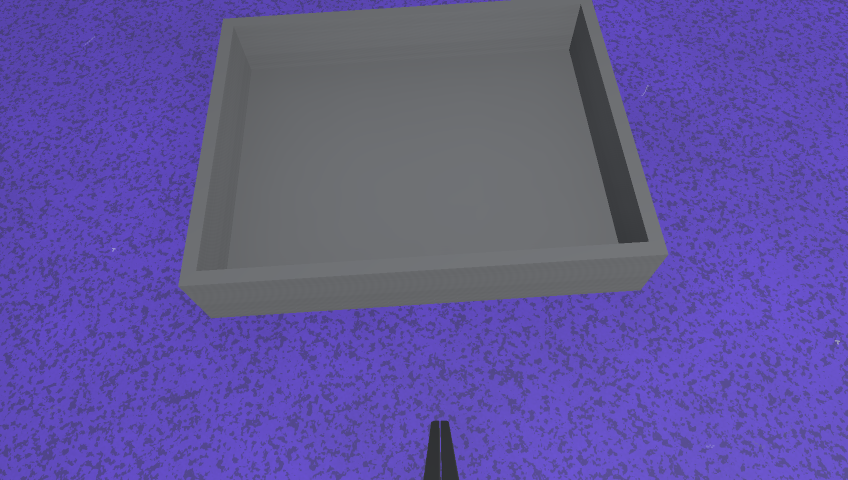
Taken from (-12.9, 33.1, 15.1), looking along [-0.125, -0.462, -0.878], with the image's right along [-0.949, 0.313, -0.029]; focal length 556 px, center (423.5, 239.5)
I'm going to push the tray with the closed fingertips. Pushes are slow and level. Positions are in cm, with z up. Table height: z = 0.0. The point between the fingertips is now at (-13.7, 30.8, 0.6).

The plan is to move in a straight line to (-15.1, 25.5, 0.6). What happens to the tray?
It slides along with almost no turn.
